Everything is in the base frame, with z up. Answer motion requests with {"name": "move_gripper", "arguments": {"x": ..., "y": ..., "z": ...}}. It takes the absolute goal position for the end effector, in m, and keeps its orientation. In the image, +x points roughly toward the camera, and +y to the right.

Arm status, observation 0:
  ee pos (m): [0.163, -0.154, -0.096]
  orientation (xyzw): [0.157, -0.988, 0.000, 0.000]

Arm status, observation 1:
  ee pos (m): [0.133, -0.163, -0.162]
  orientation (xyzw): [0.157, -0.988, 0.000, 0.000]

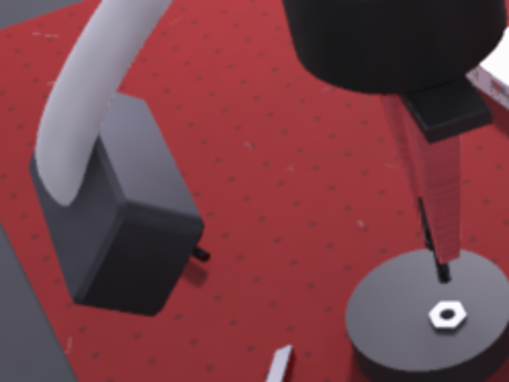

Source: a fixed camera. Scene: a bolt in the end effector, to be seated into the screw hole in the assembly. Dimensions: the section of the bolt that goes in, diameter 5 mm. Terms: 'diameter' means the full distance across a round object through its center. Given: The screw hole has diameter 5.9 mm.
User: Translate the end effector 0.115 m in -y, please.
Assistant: {"name": "move_gripper", "arguments": {"x": 0.133, "y": -0.278, "z": -0.162}}
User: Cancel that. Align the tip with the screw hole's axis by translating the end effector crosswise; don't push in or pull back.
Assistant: {"name": "move_gripper", "arguments": {"x": 0.133, "y": -0.164, "z": -0.162}}
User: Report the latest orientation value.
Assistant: [0.157, -0.988, 0.000, 0.000]
